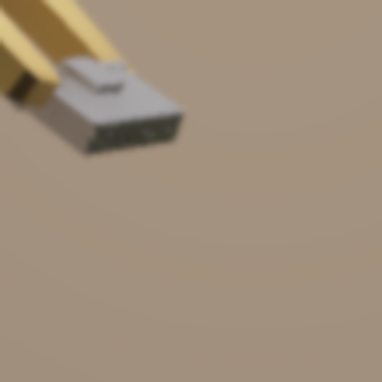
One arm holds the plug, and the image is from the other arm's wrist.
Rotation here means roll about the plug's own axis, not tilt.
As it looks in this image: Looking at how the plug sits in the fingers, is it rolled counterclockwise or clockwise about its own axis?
Counterclockwise
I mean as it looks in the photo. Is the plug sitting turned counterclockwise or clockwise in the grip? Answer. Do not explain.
Counterclockwise
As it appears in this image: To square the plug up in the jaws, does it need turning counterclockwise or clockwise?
Clockwise
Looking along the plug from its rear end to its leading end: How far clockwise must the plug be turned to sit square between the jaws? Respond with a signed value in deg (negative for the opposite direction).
-17
